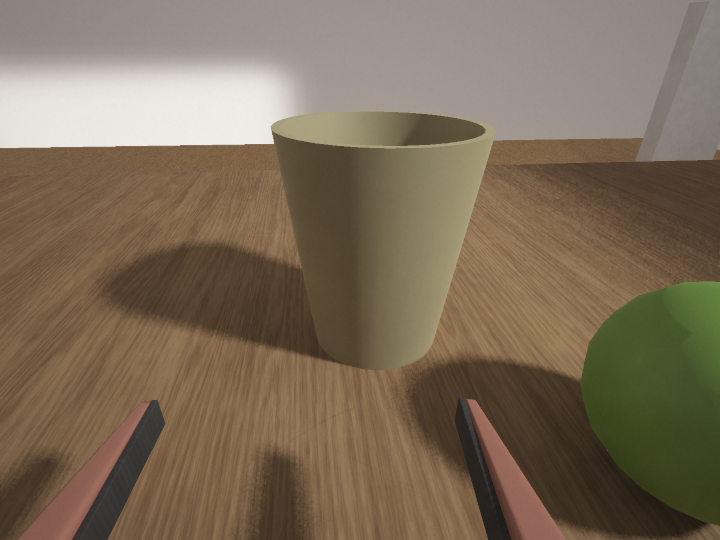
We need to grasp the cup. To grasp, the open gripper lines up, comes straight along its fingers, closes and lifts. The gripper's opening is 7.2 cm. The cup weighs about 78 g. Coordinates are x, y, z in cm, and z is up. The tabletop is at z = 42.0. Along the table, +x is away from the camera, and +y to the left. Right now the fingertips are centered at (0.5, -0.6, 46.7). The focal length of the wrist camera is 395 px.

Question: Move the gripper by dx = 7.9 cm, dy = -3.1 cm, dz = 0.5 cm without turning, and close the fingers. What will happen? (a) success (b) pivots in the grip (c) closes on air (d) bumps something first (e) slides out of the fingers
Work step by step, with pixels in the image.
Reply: Open fingertips: (317, 250) and (490, 250)
Their height above the table: 5.2 cm
Way in: a finger hits the cup at (313, 254).
Answer: d

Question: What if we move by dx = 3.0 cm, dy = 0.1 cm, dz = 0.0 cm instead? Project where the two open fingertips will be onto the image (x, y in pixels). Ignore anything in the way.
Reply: (202, 333) and (433, 332)

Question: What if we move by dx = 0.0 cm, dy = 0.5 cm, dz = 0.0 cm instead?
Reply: (142, 411) and (436, 408)

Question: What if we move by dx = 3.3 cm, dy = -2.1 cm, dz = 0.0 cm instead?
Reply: (275, 328) and (500, 327)
